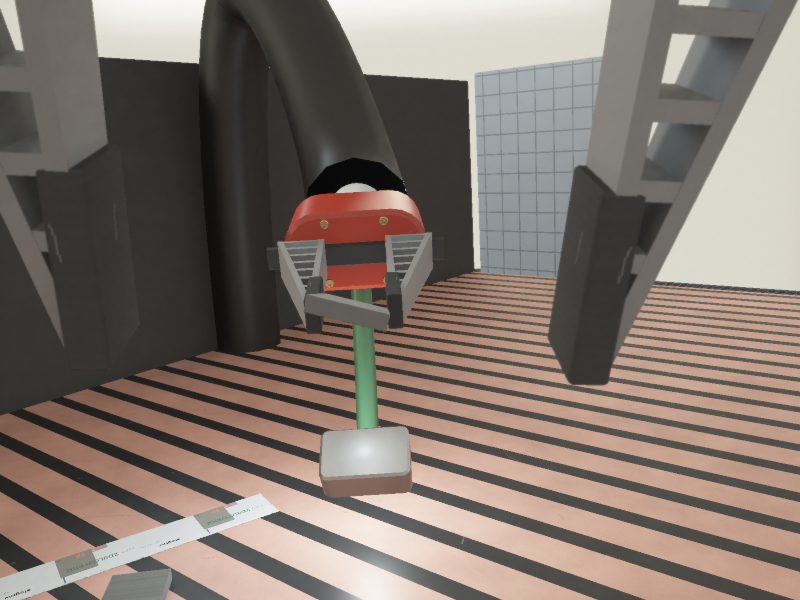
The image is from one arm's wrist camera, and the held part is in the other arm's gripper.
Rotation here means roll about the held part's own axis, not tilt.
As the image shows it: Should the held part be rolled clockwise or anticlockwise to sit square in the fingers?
anticlockwise
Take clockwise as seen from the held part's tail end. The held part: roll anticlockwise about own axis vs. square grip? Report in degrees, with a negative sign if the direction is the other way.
+17
